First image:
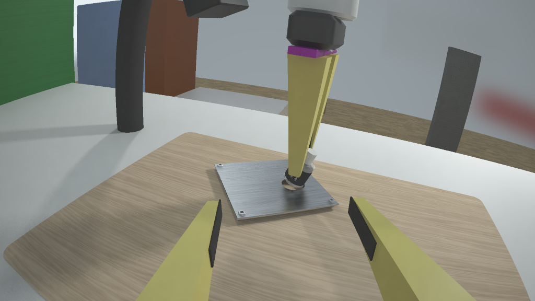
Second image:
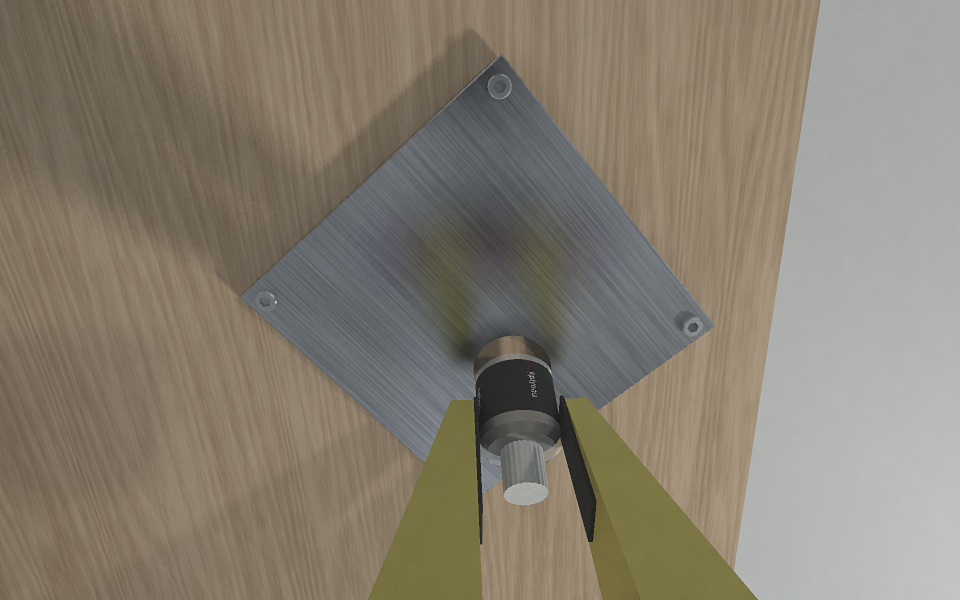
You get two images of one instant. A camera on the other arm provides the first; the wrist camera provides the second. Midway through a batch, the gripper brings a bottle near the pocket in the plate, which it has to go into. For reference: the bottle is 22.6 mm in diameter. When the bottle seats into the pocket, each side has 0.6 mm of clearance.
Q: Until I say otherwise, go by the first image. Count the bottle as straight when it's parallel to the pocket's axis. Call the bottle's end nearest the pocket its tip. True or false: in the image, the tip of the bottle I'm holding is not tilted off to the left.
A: False

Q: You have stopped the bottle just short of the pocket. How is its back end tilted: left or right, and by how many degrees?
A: Right, 21°

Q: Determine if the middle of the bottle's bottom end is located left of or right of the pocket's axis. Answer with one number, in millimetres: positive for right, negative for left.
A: -0.9

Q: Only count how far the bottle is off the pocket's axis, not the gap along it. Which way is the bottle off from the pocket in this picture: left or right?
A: left

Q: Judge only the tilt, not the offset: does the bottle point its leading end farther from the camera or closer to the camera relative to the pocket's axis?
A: Farther

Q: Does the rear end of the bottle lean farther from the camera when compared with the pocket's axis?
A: No
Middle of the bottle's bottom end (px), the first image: (292,180)
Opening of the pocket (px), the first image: (293,184)
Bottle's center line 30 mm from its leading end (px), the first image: (307,158)
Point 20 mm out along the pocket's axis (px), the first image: (296,166)
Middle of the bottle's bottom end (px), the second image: (513,374)
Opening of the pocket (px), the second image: (512,371)
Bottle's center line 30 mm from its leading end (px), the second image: (522,463)
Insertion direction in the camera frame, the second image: [-0.03, -0.37, 0.93]
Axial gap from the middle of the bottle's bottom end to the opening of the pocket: 3.5 mm
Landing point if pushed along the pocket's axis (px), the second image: (512,368)
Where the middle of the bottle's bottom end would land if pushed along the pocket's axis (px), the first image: (292,183)
